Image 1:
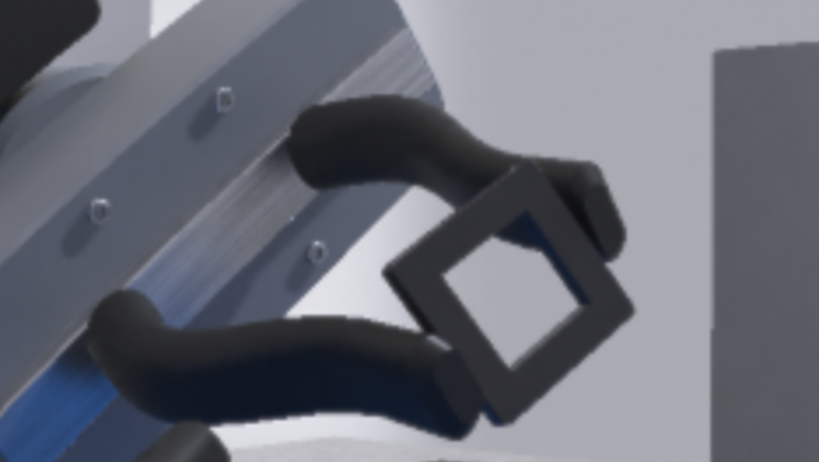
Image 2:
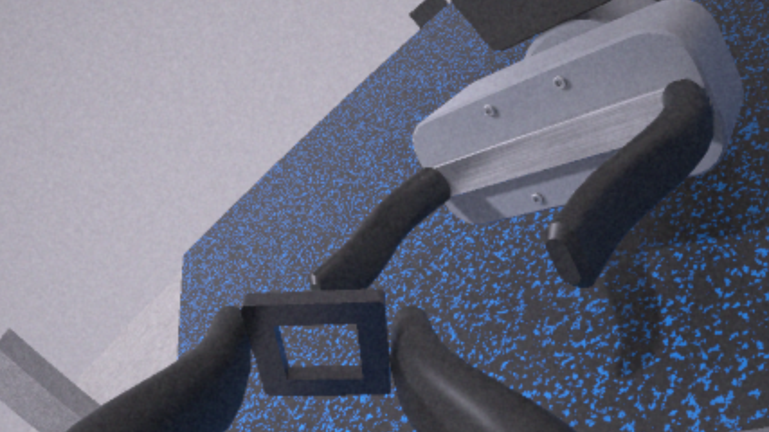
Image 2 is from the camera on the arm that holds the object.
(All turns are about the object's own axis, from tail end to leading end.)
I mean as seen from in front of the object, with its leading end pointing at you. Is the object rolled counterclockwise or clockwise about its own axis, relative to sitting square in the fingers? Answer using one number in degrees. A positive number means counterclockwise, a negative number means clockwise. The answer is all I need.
-7

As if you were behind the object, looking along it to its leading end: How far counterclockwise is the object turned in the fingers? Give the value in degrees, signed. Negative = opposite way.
7

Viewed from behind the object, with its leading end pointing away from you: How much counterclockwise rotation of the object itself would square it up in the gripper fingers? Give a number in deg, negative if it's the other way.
-7
